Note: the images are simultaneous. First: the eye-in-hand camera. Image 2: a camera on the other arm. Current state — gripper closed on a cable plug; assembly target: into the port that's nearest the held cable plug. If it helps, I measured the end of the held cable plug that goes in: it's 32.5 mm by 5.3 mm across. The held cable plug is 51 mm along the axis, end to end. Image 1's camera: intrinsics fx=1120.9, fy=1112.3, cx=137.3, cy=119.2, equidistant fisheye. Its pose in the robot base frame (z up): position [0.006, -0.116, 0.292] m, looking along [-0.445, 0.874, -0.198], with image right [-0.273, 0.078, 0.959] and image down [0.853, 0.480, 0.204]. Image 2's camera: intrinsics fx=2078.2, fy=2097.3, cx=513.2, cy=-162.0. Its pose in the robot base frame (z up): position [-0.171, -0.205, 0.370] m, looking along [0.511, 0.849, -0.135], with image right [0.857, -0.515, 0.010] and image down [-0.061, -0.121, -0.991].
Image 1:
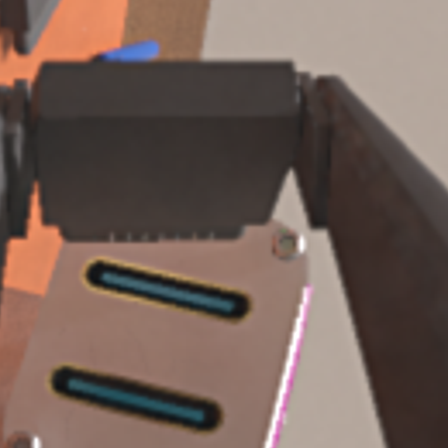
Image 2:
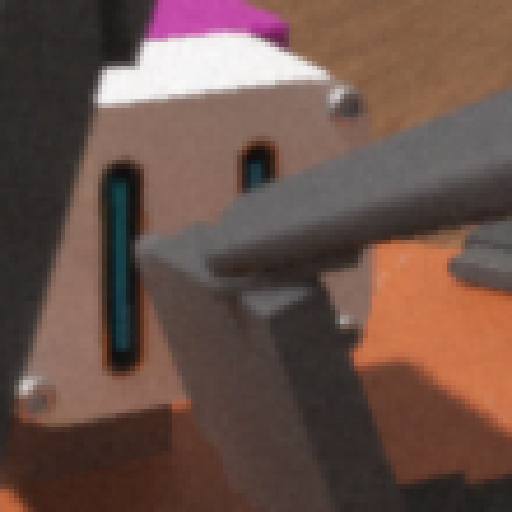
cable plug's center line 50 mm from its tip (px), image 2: (338, 425)
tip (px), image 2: (183, 337)
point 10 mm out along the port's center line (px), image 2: (146, 288)

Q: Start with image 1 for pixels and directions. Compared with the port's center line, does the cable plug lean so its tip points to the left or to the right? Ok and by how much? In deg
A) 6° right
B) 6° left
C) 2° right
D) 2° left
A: B

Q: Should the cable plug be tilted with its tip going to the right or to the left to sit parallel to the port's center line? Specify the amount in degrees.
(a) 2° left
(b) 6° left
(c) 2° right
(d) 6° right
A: d
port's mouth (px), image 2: (123, 268)
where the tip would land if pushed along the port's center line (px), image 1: (161, 283)
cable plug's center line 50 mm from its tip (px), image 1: (169, 89)
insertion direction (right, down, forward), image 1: [0.08, 0.48, 0.87]
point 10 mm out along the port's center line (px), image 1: (163, 272)
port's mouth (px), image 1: (166, 290)

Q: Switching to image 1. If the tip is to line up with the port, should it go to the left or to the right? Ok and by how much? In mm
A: right, 0.7 mm

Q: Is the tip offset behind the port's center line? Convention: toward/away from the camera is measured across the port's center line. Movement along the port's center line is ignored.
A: yes
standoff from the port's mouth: 27.5 mm
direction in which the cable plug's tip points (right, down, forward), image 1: [-0.03, 0.45, 0.89]
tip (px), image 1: (152, 228)

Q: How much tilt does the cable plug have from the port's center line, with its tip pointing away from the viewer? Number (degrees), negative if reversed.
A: 3

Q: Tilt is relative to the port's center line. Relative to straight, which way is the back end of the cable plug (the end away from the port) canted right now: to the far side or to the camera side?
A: Camera side

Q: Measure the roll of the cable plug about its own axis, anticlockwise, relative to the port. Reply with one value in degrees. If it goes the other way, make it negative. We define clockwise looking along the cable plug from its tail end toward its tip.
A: 17

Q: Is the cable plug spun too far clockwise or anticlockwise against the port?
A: anticlockwise
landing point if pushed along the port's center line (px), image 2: (115, 278)
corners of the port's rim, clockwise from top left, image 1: (91, 257), (251, 295), (244, 323), (82, 284)
